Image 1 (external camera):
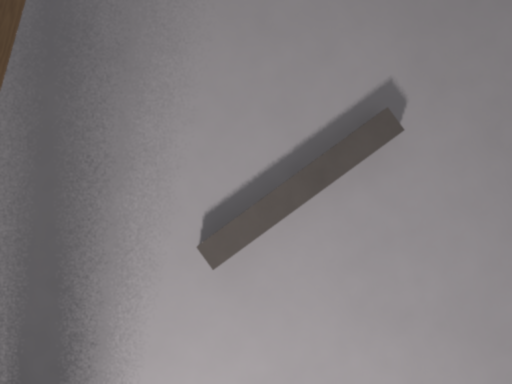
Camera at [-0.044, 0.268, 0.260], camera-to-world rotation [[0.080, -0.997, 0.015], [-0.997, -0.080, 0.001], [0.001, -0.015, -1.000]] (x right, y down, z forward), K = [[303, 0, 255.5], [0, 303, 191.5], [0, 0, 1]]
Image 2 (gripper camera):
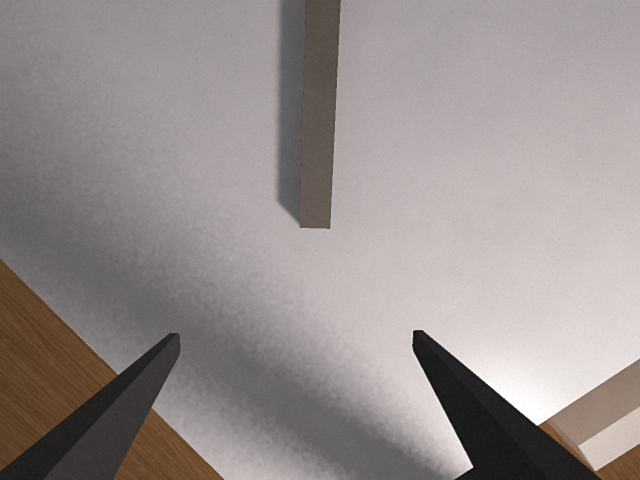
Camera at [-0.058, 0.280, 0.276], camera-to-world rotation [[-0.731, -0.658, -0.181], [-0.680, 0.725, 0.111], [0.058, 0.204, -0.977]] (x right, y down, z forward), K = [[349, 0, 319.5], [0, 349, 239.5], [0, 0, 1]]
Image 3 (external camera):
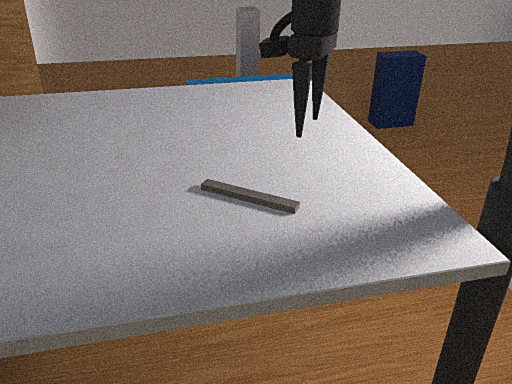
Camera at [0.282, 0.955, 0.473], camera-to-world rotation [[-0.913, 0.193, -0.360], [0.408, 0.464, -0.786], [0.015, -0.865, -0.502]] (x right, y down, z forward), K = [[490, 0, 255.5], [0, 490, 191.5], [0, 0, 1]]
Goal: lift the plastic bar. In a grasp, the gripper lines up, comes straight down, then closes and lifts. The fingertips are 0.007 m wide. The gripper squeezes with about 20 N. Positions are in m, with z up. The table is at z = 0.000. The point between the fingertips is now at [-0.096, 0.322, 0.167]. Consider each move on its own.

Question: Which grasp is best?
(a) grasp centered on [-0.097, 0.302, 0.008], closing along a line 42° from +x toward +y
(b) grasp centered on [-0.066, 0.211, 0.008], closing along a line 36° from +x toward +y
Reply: (a)

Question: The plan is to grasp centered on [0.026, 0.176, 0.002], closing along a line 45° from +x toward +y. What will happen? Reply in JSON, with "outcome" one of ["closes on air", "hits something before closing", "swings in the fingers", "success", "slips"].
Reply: {"outcome": "success"}

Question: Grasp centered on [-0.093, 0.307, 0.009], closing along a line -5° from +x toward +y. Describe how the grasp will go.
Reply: It slips out as the fingers close.

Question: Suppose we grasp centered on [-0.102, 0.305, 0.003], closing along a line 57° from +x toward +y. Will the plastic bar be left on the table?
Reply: Yes.

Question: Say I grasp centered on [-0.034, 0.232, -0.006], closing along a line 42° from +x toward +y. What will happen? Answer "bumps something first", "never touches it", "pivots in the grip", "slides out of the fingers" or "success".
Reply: bumps something first

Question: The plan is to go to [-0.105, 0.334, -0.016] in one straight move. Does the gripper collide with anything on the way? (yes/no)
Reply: yes

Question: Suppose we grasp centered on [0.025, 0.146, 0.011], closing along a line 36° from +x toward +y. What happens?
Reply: The fingers miss it, and close on air.

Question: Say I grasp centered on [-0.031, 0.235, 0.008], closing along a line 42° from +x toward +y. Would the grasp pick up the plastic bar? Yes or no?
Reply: Yes

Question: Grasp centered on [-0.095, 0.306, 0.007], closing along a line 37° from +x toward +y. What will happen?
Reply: It's held firmly, and lifts cleanly.

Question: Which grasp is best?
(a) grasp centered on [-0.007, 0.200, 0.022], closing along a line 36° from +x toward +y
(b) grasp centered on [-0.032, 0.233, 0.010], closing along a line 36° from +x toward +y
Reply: (b)
